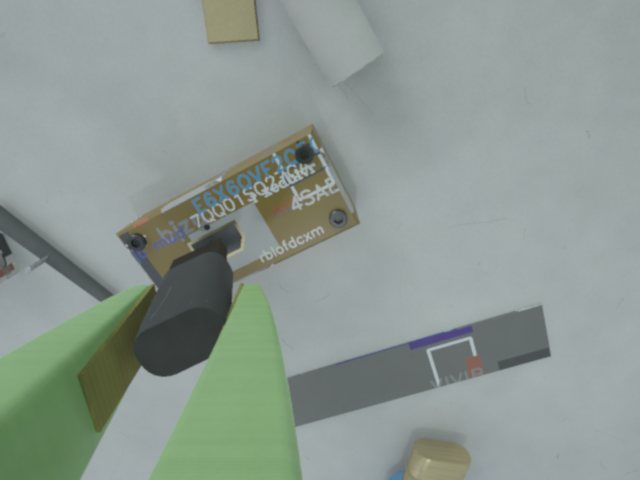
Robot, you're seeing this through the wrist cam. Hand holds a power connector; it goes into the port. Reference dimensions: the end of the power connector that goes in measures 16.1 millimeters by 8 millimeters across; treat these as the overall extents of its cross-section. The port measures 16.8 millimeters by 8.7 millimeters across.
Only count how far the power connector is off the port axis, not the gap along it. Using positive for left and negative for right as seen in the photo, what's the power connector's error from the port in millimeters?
+3 mm
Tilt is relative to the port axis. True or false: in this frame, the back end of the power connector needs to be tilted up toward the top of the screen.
False
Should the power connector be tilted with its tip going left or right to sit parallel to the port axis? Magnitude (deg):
Right, 11°
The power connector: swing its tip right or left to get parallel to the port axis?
Right
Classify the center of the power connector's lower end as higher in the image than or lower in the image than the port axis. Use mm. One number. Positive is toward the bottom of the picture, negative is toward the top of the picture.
2
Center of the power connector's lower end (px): (203, 259)
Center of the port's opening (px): (219, 244)
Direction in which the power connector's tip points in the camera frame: [-0.18, -0.31, 0.93]
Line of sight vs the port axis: 26°
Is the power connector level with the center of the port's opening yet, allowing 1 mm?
No
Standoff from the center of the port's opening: 8 mm
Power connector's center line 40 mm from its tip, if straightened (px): (154, 333)
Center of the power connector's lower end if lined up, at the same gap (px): (213, 254)
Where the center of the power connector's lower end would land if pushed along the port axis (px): (209, 249)
